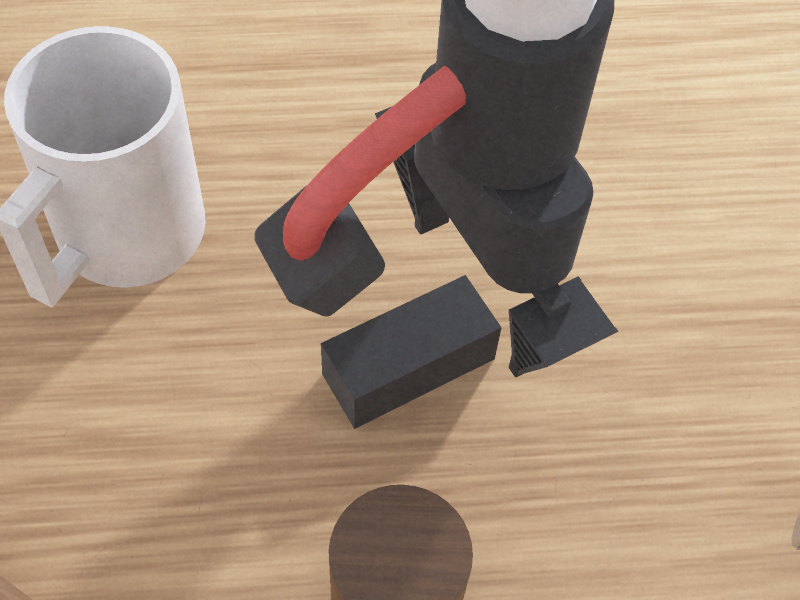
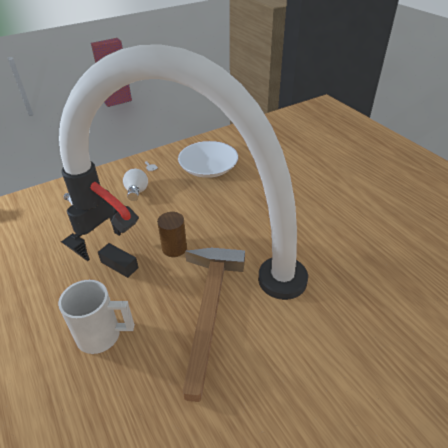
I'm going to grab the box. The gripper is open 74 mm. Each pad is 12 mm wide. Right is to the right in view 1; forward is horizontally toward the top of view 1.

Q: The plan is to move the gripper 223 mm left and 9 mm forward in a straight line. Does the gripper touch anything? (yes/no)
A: yes
